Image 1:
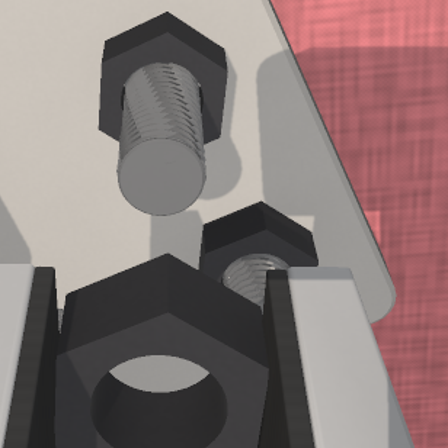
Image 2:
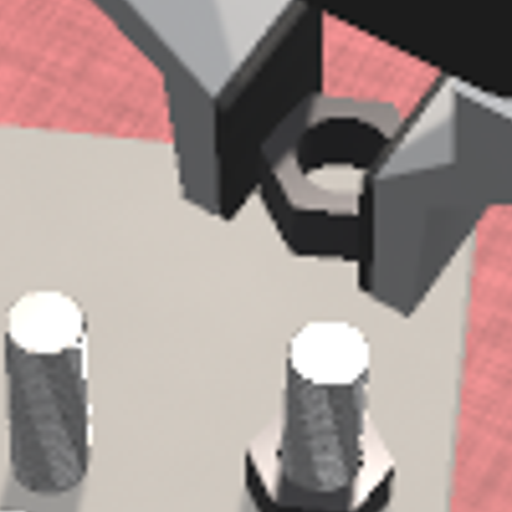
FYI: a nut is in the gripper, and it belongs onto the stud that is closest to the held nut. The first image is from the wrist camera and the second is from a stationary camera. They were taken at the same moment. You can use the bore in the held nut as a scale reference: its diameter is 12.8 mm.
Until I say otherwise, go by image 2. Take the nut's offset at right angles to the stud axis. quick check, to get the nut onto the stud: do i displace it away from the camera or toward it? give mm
away from the camera, 0.6 mm
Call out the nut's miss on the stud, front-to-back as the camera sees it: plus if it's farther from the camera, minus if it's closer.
-0.6 mm
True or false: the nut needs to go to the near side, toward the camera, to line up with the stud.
False
